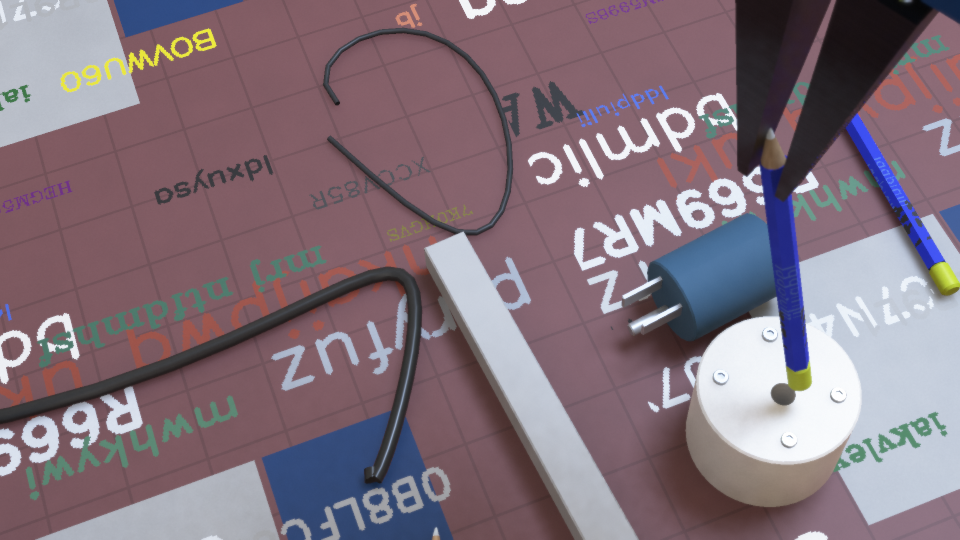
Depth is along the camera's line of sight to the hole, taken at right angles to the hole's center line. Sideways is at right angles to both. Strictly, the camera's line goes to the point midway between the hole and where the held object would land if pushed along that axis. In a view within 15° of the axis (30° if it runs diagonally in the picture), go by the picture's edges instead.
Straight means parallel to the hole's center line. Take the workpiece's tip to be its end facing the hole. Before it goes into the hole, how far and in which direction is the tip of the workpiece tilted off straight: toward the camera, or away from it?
5° toward the camera
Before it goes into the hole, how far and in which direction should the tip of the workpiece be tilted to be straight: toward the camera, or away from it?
5° away from the camera
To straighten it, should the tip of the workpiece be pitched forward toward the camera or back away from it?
The tip should be pitched back away from the camera.
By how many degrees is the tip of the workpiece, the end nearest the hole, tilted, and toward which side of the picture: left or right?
15° to the right
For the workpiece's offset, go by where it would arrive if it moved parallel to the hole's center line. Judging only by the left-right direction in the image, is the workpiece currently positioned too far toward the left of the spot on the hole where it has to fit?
No
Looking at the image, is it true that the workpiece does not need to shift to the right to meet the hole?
Yes
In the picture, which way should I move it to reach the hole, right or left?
left
